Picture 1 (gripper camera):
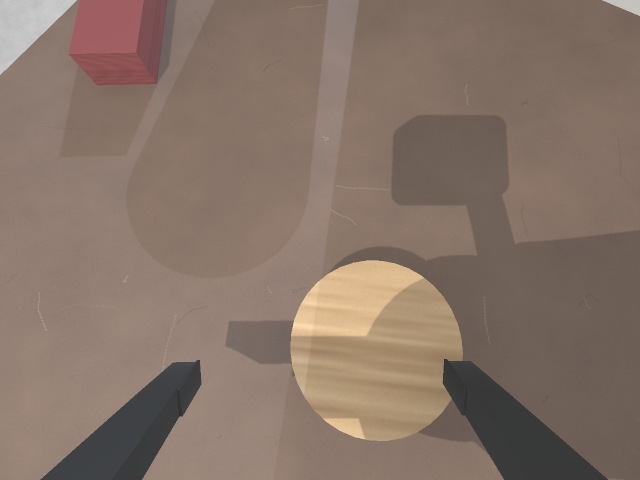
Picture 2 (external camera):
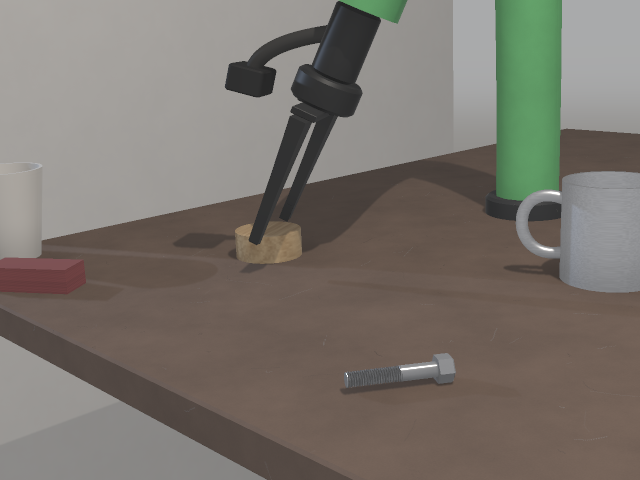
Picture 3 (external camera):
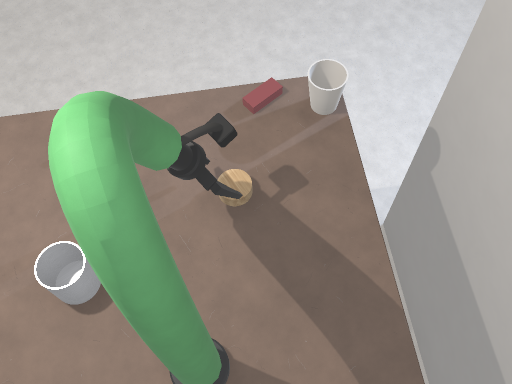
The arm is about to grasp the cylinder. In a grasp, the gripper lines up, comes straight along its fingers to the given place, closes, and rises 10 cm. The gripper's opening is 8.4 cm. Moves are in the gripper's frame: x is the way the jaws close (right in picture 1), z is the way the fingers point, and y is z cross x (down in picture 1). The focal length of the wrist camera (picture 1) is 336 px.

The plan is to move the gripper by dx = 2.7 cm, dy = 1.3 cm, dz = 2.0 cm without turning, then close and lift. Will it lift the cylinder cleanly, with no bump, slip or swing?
Yes
